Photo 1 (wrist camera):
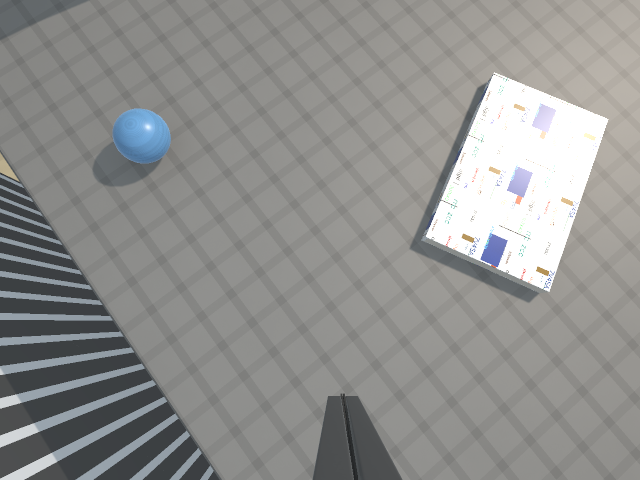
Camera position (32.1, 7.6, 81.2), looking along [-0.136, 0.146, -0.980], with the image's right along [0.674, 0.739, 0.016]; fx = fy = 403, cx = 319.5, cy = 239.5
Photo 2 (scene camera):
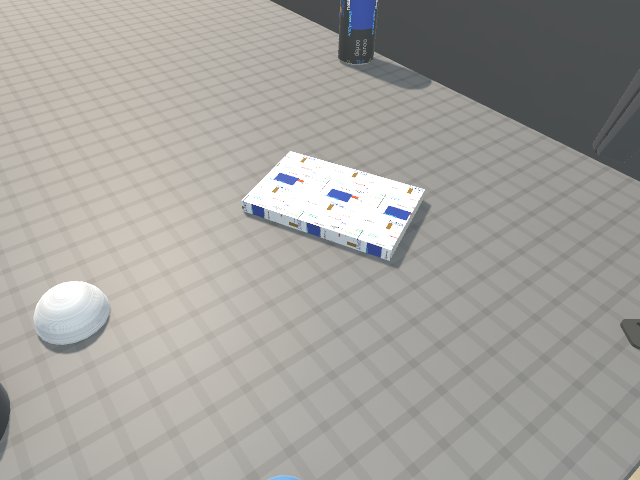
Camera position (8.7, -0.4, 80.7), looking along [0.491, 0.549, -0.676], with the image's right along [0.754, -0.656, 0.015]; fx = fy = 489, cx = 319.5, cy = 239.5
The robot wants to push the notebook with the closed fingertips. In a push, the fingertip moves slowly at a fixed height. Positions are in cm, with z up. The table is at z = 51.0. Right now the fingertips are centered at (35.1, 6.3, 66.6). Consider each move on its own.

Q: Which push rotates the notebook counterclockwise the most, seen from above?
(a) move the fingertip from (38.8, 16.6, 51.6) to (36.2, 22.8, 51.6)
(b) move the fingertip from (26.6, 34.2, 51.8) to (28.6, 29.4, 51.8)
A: (b)
